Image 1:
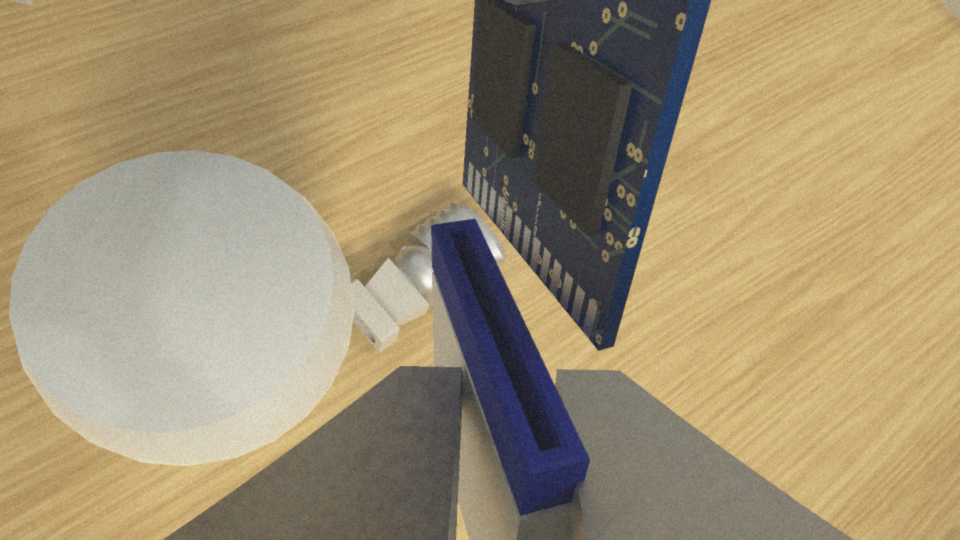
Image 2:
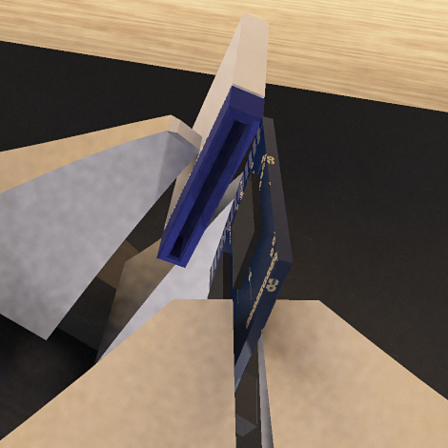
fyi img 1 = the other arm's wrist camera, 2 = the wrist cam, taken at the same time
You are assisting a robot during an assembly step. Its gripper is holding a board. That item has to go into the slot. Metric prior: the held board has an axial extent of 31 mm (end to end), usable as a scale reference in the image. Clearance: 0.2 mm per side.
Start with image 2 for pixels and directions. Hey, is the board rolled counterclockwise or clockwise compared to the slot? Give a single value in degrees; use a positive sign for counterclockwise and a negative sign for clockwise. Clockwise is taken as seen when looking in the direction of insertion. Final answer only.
+7
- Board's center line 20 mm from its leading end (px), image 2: (241, 291)
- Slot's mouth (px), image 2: (204, 197)

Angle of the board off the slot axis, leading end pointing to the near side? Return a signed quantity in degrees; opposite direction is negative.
-3
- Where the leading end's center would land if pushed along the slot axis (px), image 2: (240, 186)
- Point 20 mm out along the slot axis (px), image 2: (188, 285)
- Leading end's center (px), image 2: (238, 200)
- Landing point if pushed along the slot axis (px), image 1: (522, 281)

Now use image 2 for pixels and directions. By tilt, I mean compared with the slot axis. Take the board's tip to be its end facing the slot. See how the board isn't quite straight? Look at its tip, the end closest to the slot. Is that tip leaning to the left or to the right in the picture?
Left

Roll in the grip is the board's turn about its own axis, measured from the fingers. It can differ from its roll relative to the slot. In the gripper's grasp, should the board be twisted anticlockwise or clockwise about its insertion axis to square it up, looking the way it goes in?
Anticlockwise

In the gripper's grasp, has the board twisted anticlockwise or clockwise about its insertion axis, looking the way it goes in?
Clockwise
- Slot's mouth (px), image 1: (496, 318)
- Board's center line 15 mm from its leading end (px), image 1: (545, 116)

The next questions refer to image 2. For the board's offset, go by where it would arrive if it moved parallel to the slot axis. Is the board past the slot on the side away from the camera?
No

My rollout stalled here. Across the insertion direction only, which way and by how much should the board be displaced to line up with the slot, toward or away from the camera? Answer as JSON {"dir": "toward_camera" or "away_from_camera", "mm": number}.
{"dir": "away_from_camera", "mm": 3.2}
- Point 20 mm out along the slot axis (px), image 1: (509, 141)
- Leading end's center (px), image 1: (525, 253)
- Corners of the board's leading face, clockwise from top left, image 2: (262, 115), (272, 118), (219, 271), (209, 269)

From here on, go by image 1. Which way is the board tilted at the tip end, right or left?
Left

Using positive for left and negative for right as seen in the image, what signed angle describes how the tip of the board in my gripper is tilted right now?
2°

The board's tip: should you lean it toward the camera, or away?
away
